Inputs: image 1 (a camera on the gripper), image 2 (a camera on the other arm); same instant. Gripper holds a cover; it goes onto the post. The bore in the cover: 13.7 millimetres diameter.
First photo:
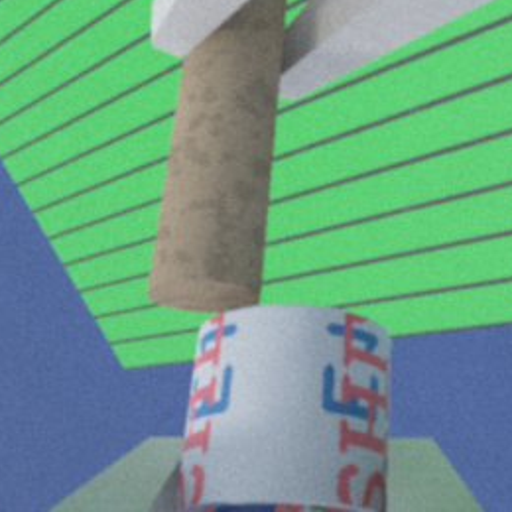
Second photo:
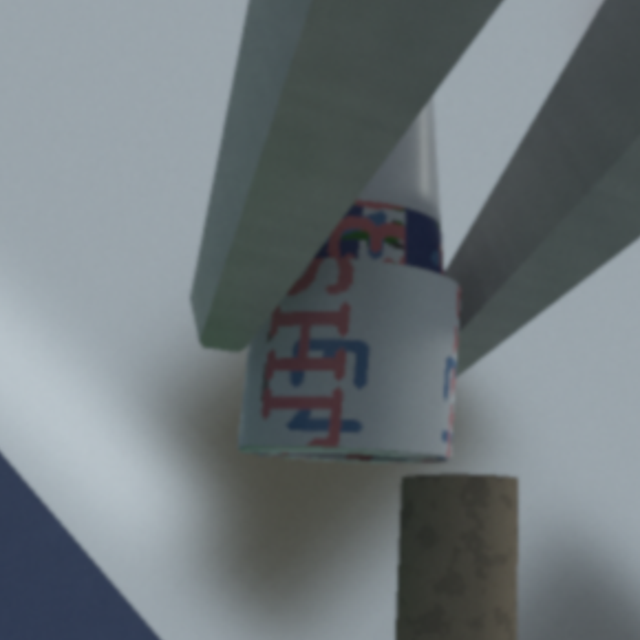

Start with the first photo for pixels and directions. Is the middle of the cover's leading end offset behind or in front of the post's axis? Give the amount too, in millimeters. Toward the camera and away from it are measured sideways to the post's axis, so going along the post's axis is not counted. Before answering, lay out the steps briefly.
The first photo: leading end at (296, 335), post at (204, 297)
The second photo: leading end at (345, 456), post at (460, 478)
Let g be the gap along the axis, d the offset away from the first photo's camera, and s the offset to the right in the first photo
s ≈ 10.9 mm
In the first photo it looks 3.6 mm out along the axis: 0.96 g + 0.28 d - 0.01 s = 3.6
In the second photo it looks -12.4 mm across the axis (right is positive): -0.46 d - 0.89 s = -12.4
Solving: g = 2.2 mm, d = 5.9 mm
Final answer: 5.9 mm behind
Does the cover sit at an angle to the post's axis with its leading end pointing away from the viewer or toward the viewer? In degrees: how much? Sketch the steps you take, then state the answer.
If it were straight, the cover would be seen about 76° from end-on
It's seen about 73° from end-on
Its rear end leans 76 - 73 = 3° toward the viewer, so its leading end points away from the viewer
Final answer: 3° away
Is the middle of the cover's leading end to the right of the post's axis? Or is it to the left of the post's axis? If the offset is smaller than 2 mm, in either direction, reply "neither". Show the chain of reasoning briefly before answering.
Leading end at (296, 335), post at (204, 297)
Gap along the axis ≈ 2.2 mm
Pushed straight on, it lands at (297, 316)
Its miss has a component of 94.3 px to the right
Scale that way ≈ 8.65 px/mm
Offset = 94.3 / 8.65 = 10.9 mm
Final answer: Right
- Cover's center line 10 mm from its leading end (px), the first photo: (289, 425)
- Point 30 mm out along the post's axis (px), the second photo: (467, 215)
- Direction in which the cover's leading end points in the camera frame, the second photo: [-0.04, 0.97, -0.22]
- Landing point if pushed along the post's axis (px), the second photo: (344, 477)
